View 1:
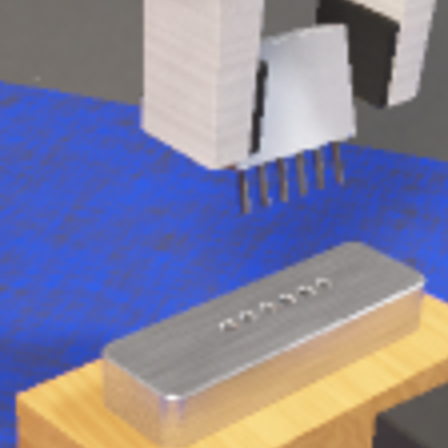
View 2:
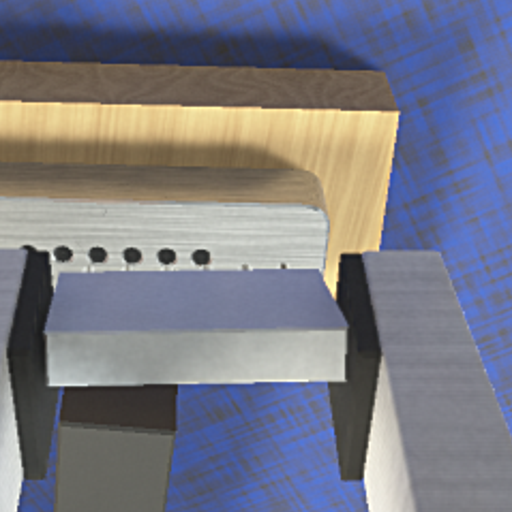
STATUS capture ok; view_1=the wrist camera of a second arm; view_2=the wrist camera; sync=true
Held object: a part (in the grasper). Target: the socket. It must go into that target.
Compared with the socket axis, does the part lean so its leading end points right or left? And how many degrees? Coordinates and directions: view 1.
right, 10 deg

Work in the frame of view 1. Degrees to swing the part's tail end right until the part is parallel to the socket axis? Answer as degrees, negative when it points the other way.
10

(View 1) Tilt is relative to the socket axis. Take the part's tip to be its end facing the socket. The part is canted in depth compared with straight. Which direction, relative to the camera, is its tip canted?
Toward the camera

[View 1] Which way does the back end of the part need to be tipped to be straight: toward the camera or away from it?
The back end needs to be tipped toward the camera.

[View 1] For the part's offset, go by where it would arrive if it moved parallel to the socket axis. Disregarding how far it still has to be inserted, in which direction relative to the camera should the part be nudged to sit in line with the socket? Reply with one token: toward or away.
toward

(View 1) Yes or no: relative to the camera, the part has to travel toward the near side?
Yes
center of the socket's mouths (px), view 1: (278, 304)
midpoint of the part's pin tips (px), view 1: (293, 197)
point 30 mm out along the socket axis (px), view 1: (288, 157)
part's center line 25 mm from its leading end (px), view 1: (278, 64)
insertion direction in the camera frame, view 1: [-0.06, 0.85, 0.52]
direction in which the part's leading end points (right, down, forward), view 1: [0.11, 0.94, 0.31]
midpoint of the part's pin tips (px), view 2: (186, 271)
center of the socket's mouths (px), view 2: (114, 256)
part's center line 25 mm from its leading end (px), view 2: (195, 340)
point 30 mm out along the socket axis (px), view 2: (99, 388)
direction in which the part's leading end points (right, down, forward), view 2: [-0.05, -0.30, 0.95]
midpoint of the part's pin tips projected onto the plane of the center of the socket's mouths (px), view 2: (187, 210)
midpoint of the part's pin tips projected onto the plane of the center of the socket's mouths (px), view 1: (287, 270)

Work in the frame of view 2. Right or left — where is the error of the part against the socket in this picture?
Right

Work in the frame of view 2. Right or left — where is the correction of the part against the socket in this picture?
Left
